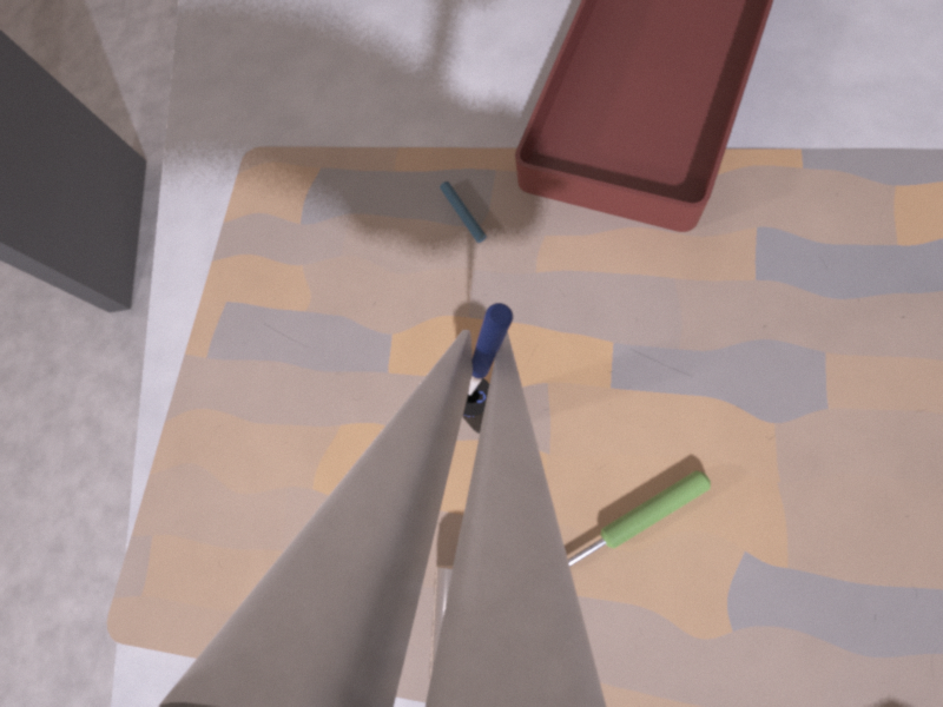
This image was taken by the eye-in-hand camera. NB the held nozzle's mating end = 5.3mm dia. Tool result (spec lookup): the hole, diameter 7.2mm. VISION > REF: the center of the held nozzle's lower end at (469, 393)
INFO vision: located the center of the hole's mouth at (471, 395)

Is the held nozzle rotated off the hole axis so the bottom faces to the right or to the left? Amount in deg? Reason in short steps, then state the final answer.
Bottom at (469, 393)
50 mm back along its center line: (480, 364)
If it were straight, that would be at (446, 356)
The difference has a component of 33.5 px to the right
At about 3.1 px/mm, that's 33.5 / 3.1 = 10.8 mm
Its tail end leans asin(10.8 / 50) = 12° that way, so its bottom points to the left
So: 12° left
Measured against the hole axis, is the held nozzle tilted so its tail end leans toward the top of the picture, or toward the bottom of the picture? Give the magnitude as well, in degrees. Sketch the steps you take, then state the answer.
Bottom at (469, 393)
50 mm back along its center line: (480, 364)
If it were straight, that would be at (446, 356)
The difference has a component of 8.4 px toward the bottom of the picture
At about 2.99 px/mm, that's 8.4 / 2.99 = 2.8 mm
Its tail end leans asin(2.8 / 50) = 3° that way, so its bottom points toward the top of the picture
So: 3° down
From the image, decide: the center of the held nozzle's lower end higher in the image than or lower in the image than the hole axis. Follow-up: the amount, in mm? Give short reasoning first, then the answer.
Bottom at (469, 393), hole at (471, 395)
Gap along the axis ≈ 9.3 mm
Pushed straight in, it lands at (473, 398)
Its miss has a component of 3.4 px toward the bottom of the picture
Scale that way ≈ 2.29 px/mm
Offset = 3.4 / 2.29 = 1.5 mm
So: 1.5 mm lower
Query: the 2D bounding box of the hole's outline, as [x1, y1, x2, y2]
[463, 387, 480, 403]
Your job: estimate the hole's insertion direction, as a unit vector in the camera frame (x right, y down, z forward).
[0.15, 0.31, 0.94]
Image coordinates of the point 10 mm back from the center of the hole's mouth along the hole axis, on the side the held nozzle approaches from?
(468, 389)
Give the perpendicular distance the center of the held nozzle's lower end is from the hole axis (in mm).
1.6
